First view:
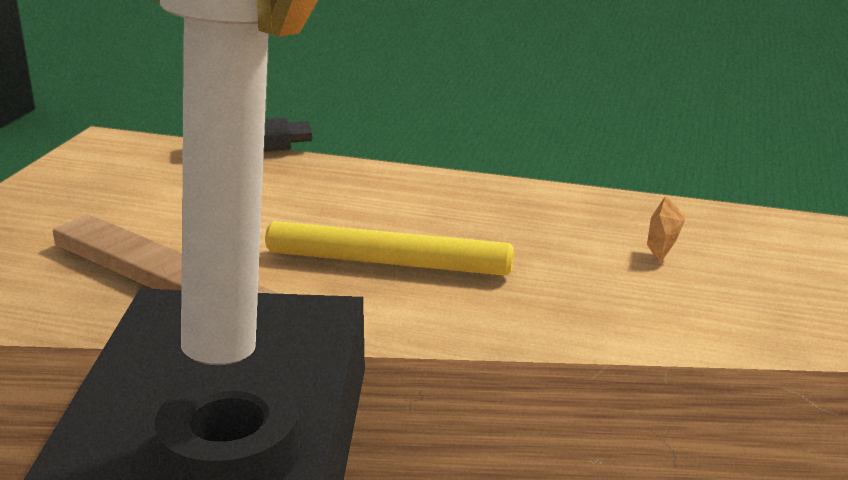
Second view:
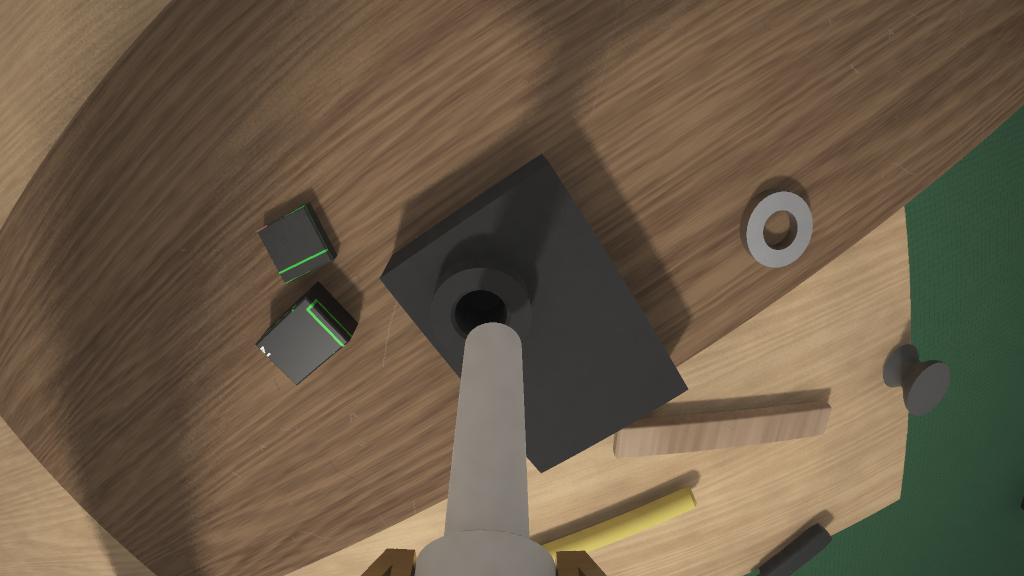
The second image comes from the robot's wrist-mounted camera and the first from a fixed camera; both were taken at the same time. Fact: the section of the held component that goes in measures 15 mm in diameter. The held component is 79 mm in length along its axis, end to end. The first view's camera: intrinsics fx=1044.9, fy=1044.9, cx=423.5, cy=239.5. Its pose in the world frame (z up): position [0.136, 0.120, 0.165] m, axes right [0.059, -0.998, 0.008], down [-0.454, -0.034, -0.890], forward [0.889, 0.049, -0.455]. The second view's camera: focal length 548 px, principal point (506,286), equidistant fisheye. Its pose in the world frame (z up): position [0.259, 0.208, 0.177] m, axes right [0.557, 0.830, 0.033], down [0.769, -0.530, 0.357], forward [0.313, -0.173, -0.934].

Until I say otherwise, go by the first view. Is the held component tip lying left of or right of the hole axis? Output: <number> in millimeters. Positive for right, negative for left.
-0.4
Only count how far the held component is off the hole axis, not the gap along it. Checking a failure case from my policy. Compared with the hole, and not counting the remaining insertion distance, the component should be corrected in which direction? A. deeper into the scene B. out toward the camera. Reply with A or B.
B
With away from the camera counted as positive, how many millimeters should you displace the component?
-4.1 mm
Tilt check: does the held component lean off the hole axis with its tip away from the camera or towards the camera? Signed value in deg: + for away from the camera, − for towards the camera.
-3
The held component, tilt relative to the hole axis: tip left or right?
Left
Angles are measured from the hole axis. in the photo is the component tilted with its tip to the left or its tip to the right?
left
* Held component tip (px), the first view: (218,348)
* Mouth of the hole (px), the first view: (226,415)
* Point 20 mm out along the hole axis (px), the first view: (219,333)
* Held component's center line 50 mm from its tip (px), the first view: (224,114)
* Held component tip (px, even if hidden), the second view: (493,344)
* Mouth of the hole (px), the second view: (480,316)
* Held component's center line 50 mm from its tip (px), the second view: (488,485)
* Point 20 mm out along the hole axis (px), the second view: (480,348)
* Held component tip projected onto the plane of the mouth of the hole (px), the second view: (492,323)
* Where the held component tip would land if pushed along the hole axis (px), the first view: (223,404)
